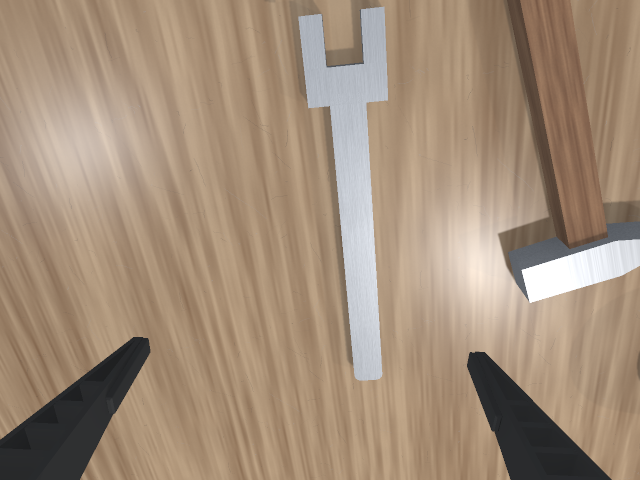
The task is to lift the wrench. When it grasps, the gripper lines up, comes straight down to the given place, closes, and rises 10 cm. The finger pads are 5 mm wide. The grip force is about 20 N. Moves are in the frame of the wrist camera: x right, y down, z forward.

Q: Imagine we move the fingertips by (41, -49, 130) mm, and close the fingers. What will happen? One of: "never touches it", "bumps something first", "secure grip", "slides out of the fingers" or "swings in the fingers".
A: secure grip

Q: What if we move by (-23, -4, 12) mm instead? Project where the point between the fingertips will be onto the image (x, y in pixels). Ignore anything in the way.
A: (231, 330)

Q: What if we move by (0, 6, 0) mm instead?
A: (307, 371)

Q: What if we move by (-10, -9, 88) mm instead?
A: (291, 287)

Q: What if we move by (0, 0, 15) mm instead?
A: (309, 340)

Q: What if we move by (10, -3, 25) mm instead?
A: (341, 325)

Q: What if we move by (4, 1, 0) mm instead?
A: (322, 354)

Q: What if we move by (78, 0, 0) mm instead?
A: (591, 351)
